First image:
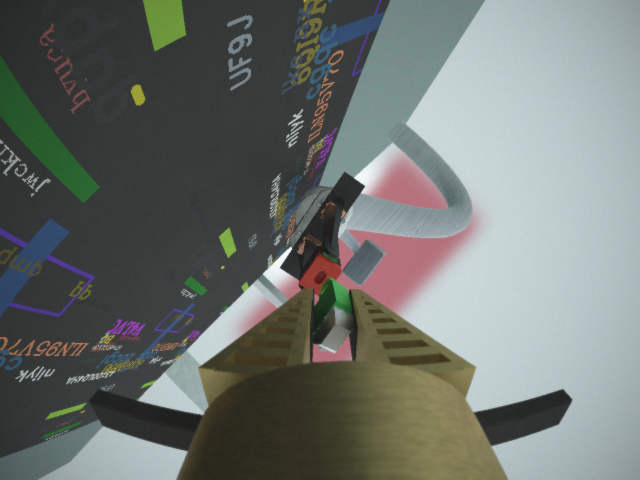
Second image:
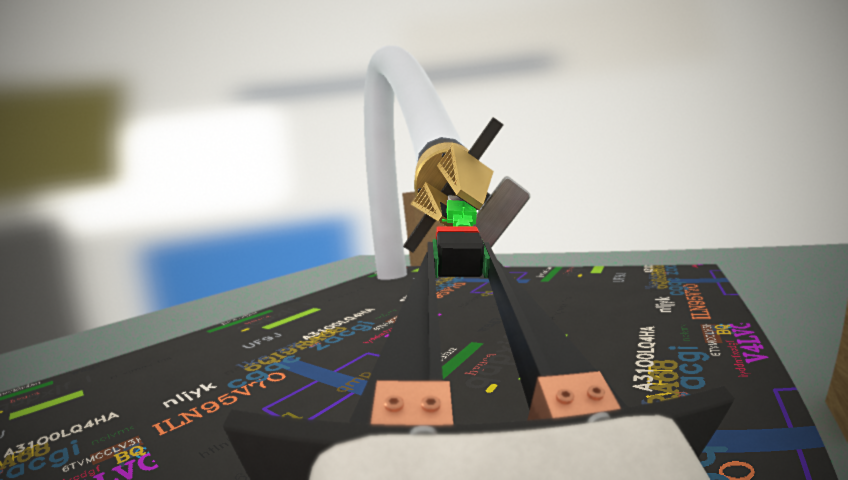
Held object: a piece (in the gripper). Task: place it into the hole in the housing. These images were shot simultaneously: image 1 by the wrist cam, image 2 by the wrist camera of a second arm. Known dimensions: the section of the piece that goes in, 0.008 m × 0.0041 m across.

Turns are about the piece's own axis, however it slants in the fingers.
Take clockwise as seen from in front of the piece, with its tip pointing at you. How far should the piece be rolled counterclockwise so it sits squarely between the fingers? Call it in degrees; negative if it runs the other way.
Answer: -30.5
